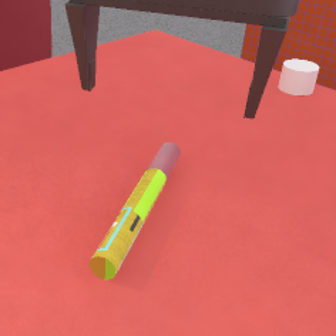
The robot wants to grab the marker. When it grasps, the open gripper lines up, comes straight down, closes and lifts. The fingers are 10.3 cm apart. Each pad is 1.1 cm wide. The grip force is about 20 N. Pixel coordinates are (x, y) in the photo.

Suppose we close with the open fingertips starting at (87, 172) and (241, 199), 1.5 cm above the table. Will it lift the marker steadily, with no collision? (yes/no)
no
